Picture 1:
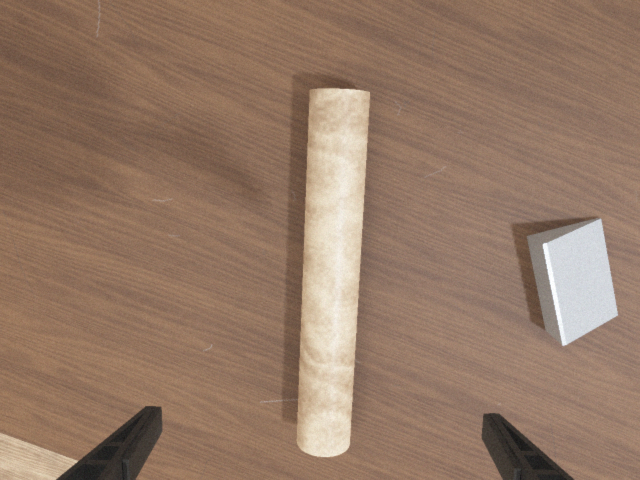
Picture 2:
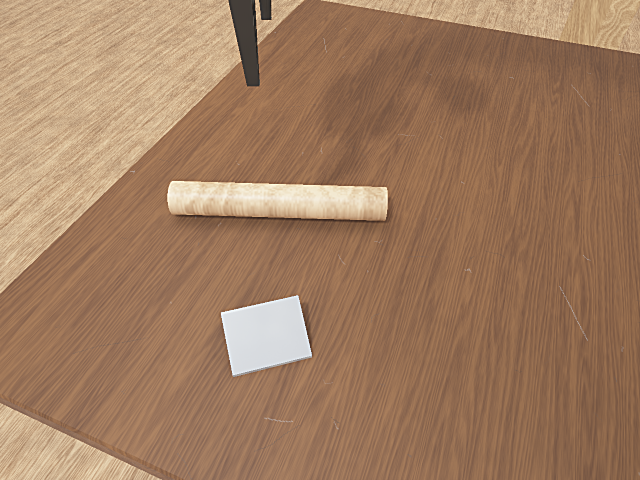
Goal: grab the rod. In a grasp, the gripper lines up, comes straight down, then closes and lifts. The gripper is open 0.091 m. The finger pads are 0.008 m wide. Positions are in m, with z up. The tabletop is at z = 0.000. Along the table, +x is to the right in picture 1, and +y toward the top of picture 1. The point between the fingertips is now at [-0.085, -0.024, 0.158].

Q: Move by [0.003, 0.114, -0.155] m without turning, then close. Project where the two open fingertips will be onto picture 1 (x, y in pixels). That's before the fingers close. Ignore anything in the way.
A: [244, 70] and [416, 73]

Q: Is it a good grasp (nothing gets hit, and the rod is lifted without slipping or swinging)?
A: No.

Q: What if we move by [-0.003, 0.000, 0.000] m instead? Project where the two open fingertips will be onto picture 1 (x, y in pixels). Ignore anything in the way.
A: [152, 419] and [472, 426]

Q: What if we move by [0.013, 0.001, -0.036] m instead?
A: [228, 362] and [488, 367]
